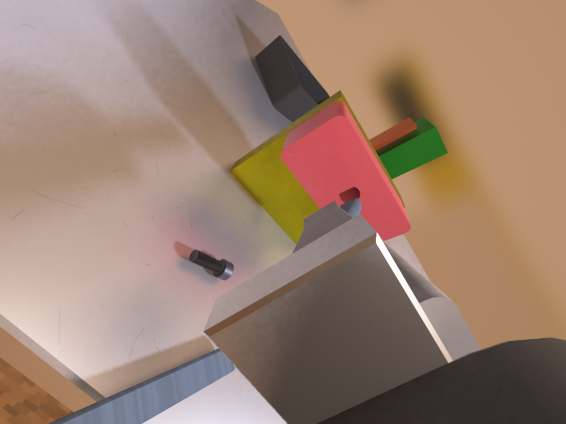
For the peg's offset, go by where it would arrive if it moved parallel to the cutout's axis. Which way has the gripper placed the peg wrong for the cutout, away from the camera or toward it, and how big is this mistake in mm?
Toward the camera, 2 mm.

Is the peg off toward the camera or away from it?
toward

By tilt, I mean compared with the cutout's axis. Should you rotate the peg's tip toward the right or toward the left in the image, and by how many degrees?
Toward the left, 10°

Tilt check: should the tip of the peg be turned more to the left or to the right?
left

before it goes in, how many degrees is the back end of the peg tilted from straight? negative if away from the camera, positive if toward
+21°
